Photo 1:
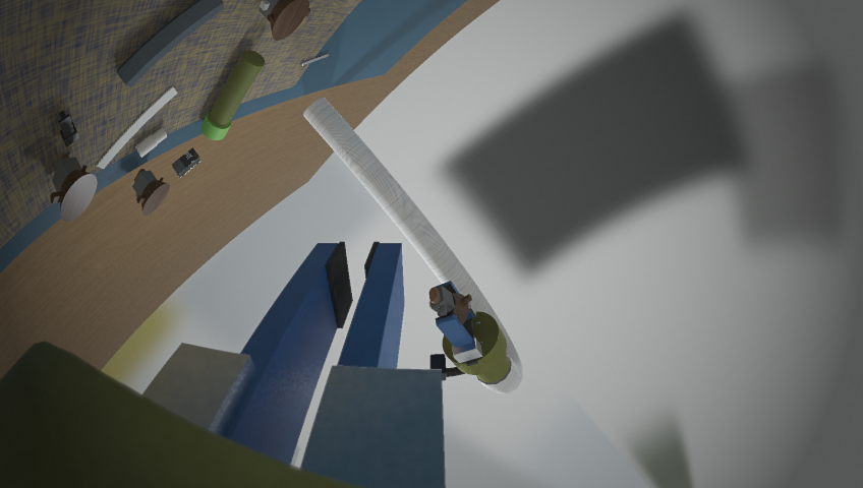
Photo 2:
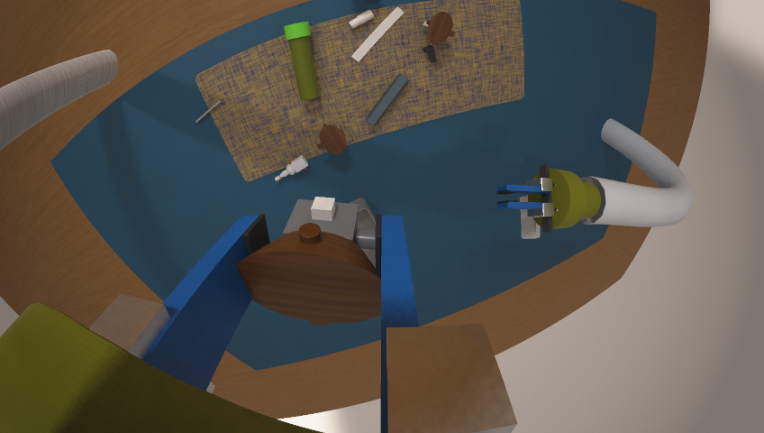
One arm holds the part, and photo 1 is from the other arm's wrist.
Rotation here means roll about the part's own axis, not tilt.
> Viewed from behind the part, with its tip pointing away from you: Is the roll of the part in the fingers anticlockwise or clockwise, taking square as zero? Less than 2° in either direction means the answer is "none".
Clockwise
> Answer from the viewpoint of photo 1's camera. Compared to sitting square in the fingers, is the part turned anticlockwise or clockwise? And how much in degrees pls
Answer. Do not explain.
Anticlockwise, 4.9°
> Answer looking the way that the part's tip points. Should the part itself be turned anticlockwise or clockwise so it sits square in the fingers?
Anticlockwise
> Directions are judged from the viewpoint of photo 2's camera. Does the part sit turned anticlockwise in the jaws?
No
